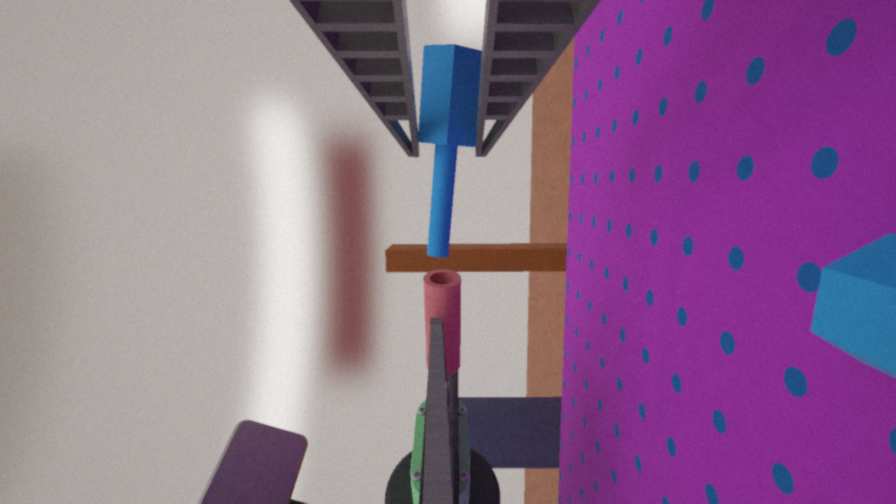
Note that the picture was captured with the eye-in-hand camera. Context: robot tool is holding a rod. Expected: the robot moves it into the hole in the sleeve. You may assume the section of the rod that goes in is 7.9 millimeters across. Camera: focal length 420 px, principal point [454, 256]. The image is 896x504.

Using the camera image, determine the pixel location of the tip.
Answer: [437, 254]

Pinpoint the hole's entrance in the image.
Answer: [442, 278]

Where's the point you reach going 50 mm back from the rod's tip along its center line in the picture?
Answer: [449, 110]

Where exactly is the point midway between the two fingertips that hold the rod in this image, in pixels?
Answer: [447, 152]

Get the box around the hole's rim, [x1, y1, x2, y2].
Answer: [429, 272, 454, 284]

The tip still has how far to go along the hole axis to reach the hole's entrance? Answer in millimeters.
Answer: 7.0 mm

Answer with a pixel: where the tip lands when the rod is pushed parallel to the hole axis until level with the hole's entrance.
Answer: [438, 271]

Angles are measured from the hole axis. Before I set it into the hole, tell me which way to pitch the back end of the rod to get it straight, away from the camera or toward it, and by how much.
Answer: Toward the camera by 11°

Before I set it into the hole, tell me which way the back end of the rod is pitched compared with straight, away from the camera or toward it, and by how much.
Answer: Away from the camera by 11°

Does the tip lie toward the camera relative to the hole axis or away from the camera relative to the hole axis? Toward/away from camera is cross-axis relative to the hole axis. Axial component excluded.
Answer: away

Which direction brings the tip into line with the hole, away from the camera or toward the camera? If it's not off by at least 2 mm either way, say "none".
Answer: toward

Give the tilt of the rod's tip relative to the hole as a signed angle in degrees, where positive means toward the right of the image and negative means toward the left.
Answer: -5°

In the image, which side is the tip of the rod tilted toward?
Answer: Left

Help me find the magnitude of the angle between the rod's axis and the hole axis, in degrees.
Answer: 12 degrees
